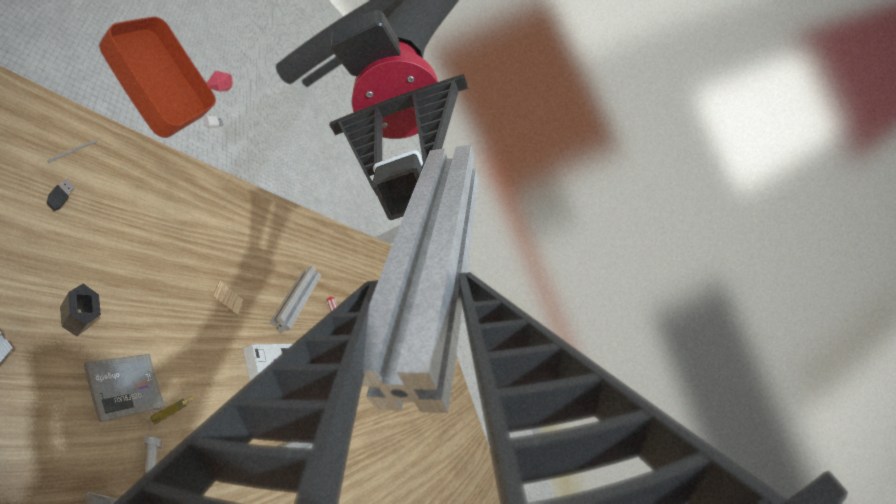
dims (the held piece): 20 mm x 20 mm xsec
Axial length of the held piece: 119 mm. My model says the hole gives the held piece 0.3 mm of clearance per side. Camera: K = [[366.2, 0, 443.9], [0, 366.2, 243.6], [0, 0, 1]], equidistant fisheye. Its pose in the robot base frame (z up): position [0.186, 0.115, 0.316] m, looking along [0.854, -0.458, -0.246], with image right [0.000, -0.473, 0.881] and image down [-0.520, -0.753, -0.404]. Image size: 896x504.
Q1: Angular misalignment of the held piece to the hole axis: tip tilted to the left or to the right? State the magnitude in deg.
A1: Right, 11.7°

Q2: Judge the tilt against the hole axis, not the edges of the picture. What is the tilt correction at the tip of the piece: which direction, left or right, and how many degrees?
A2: Left, 11.7°

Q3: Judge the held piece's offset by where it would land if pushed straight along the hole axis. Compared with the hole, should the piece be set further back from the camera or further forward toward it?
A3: Further back

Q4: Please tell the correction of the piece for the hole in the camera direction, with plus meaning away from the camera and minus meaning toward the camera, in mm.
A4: +20 mm

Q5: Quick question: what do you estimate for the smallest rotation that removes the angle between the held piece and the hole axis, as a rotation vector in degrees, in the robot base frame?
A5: [-1, 12, 2]

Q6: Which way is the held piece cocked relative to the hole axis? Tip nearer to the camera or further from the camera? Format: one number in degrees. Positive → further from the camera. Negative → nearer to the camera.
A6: -3.5

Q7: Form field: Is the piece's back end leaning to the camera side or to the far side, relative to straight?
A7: The back end leans 3.5° to the far side.

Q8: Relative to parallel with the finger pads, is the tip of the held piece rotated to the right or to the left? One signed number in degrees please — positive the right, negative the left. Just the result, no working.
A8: 11.8

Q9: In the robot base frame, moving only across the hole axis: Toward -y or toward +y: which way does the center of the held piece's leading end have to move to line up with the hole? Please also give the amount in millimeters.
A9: -y, 6 mm

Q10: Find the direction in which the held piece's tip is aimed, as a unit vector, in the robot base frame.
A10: [0.98, 0.05, 0.18]

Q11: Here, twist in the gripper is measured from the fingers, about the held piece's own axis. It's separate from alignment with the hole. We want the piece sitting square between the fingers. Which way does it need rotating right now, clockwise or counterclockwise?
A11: It needs rotating clockwise, by 9.0°.

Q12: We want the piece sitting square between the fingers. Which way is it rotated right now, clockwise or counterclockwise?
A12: Right now it's rotated counterclockwise, by 9.0°.

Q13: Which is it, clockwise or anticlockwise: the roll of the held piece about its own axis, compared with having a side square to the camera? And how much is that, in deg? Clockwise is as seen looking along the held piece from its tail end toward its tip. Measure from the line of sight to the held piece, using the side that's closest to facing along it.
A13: Anticlockwise, 24.1°

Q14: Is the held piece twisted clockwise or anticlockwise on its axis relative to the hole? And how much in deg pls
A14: Clockwise, 5.8°

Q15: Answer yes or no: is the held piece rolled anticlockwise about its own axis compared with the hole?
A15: No

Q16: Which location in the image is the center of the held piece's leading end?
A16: (454, 166)

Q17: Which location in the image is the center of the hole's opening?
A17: (401, 195)

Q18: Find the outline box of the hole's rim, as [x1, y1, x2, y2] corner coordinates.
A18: [376, 172, 426, 216]

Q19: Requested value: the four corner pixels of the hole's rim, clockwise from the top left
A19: (376, 185), (413, 172), (426, 205), (391, 216)

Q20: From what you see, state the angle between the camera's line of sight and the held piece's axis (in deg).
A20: 27.1°

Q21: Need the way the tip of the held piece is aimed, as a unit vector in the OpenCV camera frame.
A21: [0.13, -0.62, 0.77]

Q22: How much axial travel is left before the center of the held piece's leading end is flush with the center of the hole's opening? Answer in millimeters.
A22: 12 mm

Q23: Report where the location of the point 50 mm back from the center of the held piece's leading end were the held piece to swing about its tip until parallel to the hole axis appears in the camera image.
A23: (467, 218)

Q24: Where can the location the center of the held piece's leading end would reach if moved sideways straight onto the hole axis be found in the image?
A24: (401, 205)

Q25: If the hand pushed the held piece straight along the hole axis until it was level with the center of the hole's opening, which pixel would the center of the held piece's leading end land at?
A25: (452, 157)
